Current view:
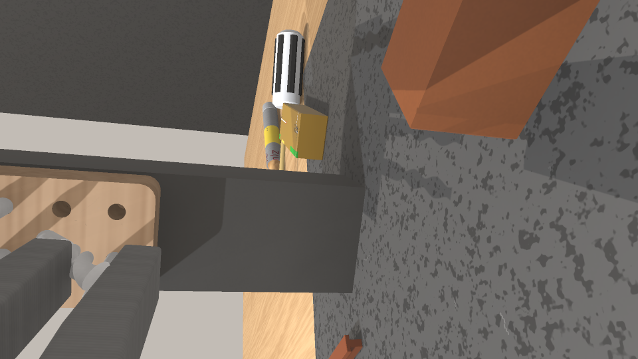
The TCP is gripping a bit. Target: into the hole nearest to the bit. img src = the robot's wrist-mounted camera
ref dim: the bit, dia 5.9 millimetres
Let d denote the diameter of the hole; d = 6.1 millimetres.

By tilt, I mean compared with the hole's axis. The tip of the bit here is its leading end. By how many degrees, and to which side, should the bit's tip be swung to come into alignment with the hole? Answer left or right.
23 degrees, right

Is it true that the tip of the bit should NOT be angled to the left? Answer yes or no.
yes

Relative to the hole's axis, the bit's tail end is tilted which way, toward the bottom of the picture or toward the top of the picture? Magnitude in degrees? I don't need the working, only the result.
9° up

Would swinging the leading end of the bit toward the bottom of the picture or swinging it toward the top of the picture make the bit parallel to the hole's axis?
Up

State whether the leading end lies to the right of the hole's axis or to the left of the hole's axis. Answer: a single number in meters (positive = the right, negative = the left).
0.0037

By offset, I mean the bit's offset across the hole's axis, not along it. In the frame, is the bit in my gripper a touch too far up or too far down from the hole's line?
down

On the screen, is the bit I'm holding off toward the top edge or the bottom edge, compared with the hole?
bottom

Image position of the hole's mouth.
(61, 209)

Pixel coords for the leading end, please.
(46, 239)

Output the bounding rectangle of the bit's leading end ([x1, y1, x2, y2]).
[37, 231, 55, 247]

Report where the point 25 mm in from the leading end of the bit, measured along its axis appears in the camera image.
(58, 248)

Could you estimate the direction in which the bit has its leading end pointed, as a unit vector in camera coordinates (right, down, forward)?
[-0.59, 0.02, 0.81]

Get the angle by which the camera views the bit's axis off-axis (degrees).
8

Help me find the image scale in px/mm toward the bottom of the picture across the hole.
2.8

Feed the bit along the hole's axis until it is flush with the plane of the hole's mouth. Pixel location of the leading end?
(73, 215)
